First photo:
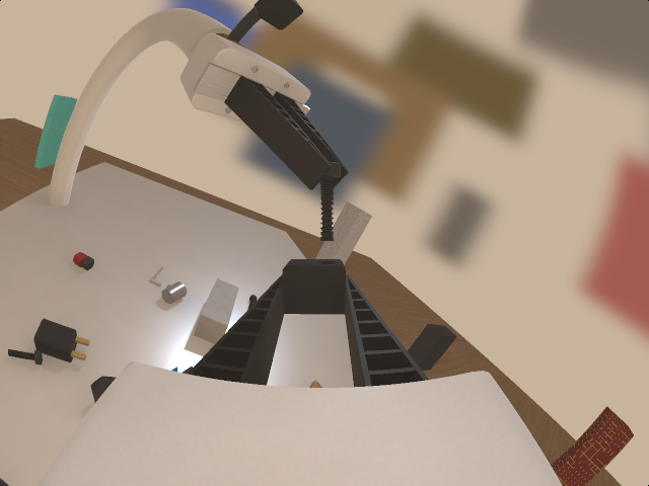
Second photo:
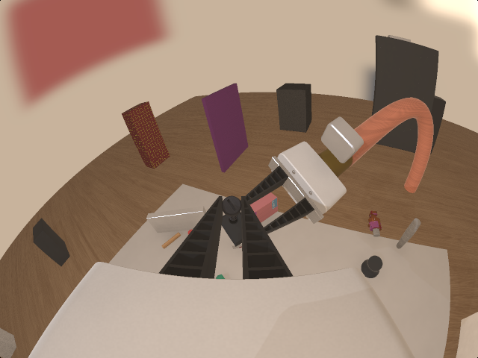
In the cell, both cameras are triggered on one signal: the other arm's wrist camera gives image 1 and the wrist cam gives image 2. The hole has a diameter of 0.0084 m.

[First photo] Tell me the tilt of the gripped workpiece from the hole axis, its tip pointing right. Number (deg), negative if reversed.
0
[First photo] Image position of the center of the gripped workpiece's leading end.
(327, 240)
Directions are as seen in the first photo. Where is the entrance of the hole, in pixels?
(327, 262)
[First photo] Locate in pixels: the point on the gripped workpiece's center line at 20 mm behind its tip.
(327, 205)
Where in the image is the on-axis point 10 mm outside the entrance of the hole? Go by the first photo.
(327, 245)
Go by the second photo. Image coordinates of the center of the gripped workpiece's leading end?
(233, 216)
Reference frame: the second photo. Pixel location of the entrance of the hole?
(233, 219)
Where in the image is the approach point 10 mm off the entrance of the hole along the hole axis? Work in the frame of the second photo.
(233, 217)
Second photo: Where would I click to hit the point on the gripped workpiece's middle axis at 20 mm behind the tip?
(232, 212)
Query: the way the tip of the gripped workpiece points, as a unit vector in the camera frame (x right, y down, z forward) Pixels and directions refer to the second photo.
[0.00, 0.40, 0.92]
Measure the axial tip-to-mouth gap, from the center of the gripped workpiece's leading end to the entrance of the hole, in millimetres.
12.6
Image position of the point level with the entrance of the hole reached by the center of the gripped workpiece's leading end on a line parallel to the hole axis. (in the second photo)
(233, 219)
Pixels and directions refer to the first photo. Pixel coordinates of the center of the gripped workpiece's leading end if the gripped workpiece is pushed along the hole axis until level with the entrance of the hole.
(327, 262)
